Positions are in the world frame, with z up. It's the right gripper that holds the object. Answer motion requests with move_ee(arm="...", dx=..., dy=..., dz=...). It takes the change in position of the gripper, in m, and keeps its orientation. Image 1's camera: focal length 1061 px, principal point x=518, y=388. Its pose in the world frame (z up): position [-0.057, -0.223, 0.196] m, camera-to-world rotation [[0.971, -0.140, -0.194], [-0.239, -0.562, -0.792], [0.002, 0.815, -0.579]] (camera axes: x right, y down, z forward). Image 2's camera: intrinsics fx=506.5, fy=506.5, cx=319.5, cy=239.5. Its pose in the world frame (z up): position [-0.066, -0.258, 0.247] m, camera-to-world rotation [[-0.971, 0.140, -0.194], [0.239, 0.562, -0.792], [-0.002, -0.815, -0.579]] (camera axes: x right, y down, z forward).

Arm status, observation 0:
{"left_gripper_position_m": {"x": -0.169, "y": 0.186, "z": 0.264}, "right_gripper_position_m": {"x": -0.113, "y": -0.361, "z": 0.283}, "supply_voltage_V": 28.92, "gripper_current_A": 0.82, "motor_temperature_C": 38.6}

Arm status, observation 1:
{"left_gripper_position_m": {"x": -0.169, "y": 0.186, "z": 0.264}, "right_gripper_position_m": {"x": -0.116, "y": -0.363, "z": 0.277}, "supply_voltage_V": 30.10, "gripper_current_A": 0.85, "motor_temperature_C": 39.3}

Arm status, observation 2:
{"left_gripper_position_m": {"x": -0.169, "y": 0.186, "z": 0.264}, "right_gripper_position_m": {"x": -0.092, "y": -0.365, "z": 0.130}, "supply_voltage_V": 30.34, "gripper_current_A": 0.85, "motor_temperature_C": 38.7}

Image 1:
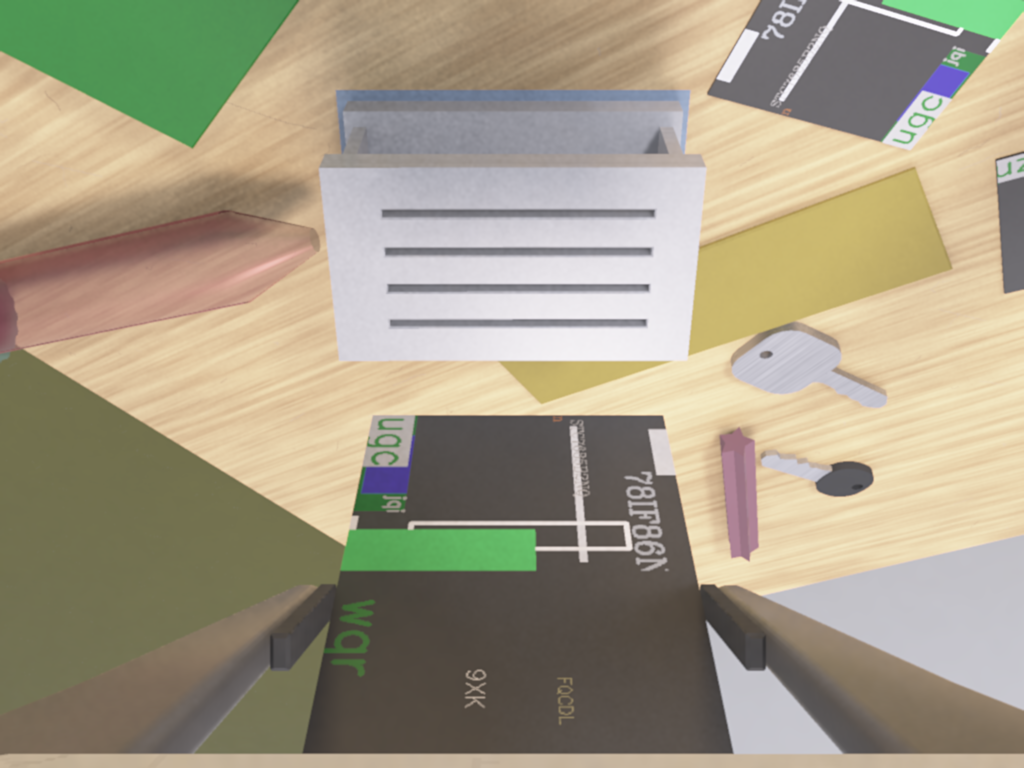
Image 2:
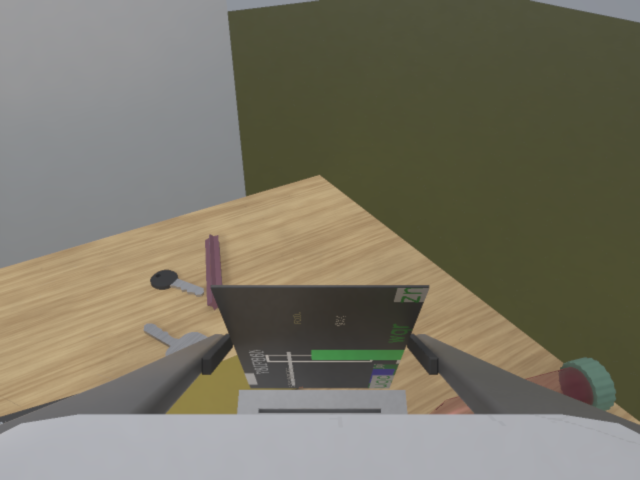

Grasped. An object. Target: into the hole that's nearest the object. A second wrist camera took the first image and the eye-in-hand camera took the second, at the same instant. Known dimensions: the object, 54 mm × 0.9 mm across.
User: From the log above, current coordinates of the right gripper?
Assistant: {"x": -0.092, "y": -0.365, "z": 0.130}
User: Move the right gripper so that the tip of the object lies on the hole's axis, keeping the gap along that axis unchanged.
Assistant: move_ee(arm="right", dx=0.000, dy=0.000, dz=0.000)
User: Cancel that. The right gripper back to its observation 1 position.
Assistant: move_ee(arm="right", dx=-0.024, dy=0.002, dz=0.147)
